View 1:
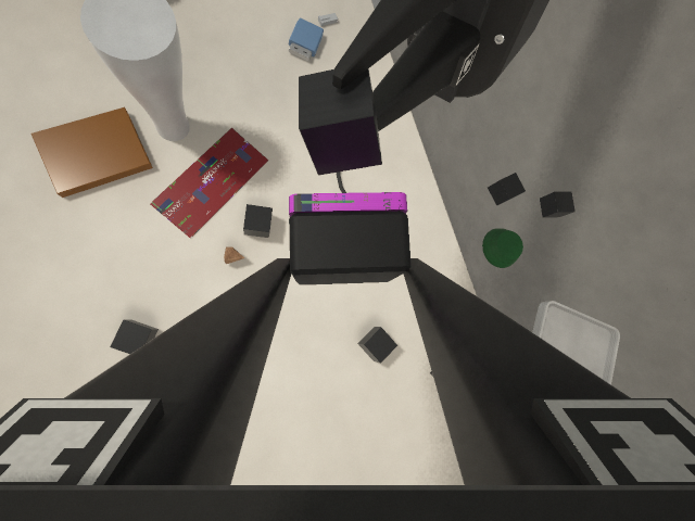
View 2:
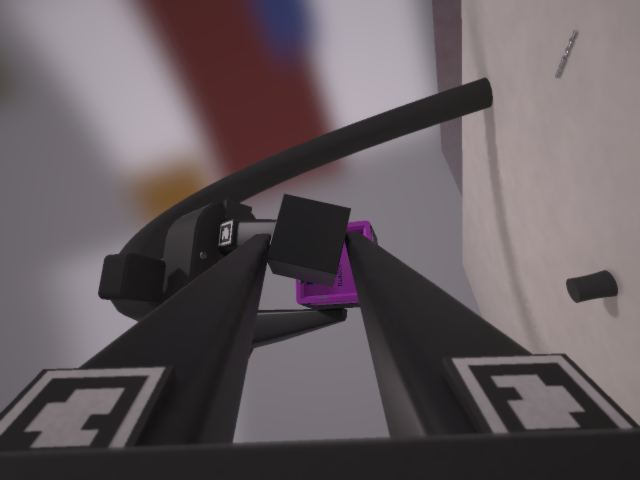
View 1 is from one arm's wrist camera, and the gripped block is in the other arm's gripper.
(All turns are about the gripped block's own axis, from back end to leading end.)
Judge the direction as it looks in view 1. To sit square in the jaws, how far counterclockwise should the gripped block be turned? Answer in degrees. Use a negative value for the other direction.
-14

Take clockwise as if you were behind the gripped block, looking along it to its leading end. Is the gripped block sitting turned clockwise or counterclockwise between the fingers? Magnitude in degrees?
14° clockwise

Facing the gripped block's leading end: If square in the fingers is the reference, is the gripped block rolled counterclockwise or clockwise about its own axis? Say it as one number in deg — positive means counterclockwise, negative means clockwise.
+14

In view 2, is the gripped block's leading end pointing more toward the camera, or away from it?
away
